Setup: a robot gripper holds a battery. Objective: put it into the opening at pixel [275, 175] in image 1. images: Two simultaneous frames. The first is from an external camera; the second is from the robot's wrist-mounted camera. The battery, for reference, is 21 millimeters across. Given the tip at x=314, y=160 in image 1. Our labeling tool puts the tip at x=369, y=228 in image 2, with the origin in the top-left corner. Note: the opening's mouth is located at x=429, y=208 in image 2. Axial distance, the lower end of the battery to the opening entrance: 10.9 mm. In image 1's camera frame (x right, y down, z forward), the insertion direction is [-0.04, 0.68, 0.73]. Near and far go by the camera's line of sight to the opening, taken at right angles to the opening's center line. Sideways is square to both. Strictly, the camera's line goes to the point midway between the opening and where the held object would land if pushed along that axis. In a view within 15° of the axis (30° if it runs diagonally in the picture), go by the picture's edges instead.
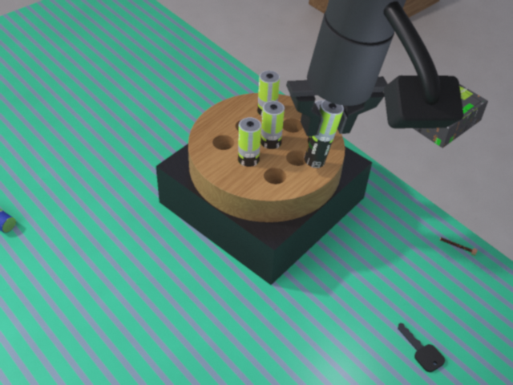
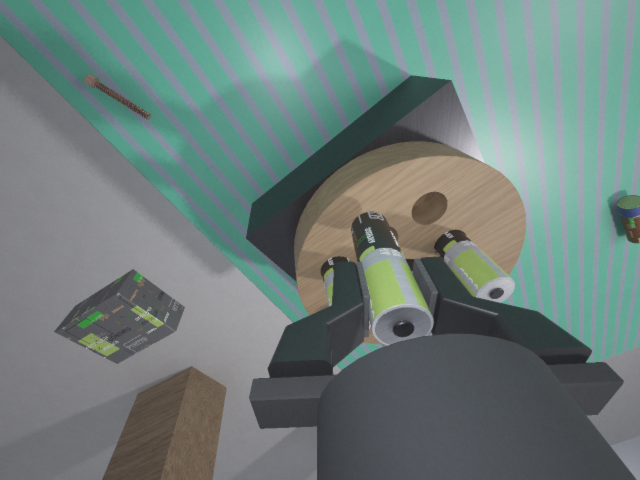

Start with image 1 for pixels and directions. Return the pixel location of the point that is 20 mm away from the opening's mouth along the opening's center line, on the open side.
x=276, y=161

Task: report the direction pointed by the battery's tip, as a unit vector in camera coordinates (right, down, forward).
[-0.16, 0.66, 0.73]

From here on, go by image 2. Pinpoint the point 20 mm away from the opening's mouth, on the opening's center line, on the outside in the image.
x=446, y=225

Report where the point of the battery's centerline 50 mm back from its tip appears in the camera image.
x=389, y=288

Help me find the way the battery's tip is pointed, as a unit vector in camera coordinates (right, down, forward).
[0.00, -0.51, 0.86]

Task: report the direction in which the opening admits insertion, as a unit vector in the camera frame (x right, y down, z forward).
[-0.13, -0.53, 0.84]

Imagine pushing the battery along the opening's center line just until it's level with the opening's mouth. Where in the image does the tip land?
x=364, y=218

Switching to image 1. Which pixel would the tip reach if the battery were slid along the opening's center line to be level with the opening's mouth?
x=313, y=168

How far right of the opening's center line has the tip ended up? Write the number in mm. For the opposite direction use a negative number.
36.4

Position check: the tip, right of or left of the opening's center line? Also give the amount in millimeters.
right, 36.4 mm

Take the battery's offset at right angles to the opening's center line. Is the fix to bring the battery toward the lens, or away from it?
Toward the lens, 16.4 mm.

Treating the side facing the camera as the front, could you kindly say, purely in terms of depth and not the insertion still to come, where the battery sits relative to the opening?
Behind it
